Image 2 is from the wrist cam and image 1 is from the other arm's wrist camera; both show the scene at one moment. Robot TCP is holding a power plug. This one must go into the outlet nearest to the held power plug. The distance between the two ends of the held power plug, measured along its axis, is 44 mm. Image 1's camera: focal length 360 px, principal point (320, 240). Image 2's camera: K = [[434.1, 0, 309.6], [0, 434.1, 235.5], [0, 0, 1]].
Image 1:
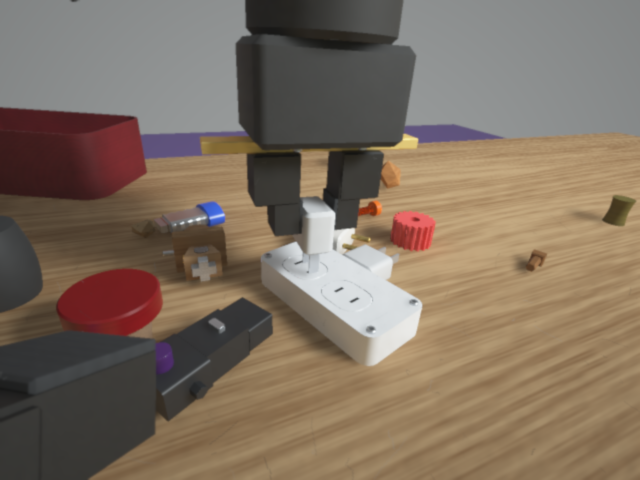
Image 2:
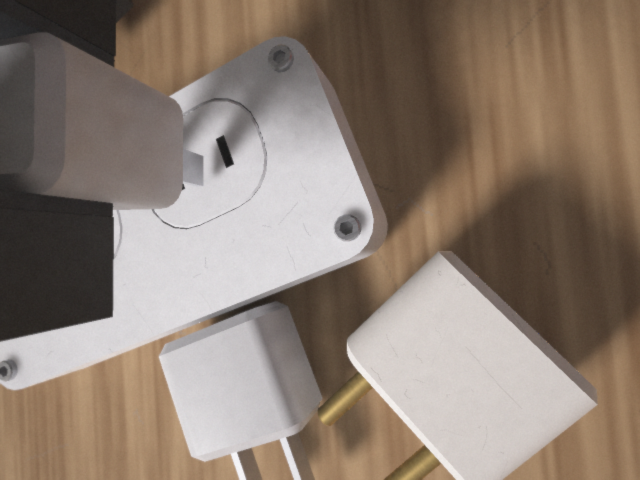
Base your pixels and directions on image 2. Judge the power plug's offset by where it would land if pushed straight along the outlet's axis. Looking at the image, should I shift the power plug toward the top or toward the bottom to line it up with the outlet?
Shift it toward the top of the image.

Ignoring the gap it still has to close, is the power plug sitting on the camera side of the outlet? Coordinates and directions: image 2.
No

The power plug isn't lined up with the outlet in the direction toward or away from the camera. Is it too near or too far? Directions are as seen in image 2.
Too far

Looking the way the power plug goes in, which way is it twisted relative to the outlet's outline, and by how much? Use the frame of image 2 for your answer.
Clockwise, 22°
